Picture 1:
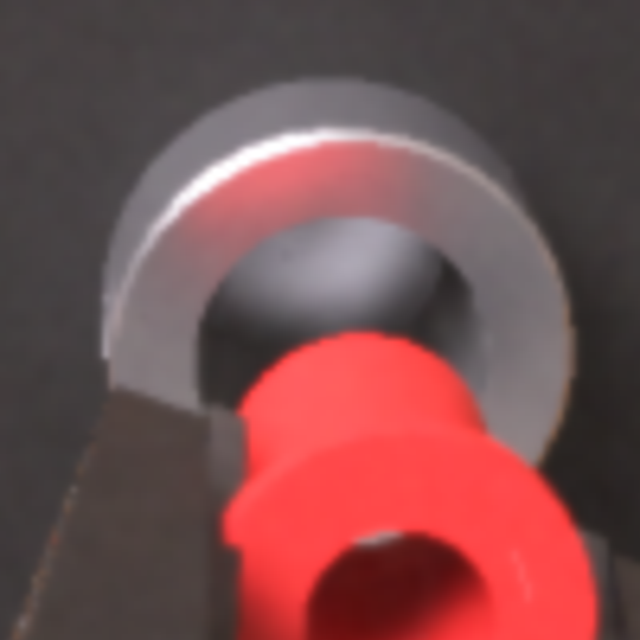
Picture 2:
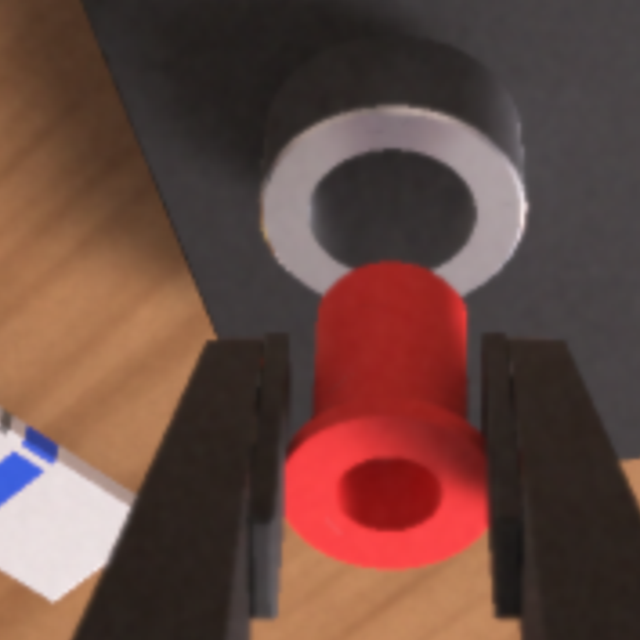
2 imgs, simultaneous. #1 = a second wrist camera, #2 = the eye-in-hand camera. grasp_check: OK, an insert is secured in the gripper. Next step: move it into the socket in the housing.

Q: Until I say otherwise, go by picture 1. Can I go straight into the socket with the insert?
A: Yes. It's lined up and straight, so slide it straight in.

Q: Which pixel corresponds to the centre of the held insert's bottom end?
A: [360, 461]

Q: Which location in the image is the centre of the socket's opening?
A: [342, 359]

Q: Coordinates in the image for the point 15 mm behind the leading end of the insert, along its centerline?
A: [388, 577]

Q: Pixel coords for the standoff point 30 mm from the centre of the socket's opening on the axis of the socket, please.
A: [393, 570]

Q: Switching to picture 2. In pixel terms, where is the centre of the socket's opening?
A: [392, 214]

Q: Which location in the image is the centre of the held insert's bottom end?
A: [391, 318]

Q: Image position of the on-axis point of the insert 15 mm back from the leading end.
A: [389, 446]

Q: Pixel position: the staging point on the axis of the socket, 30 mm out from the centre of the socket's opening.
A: [390, 457]

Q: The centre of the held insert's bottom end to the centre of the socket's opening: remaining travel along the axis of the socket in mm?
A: 14 mm

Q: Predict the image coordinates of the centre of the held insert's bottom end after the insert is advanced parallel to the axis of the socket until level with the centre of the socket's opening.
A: [392, 210]

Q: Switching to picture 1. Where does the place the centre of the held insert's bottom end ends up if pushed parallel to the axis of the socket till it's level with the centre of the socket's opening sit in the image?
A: [337, 368]
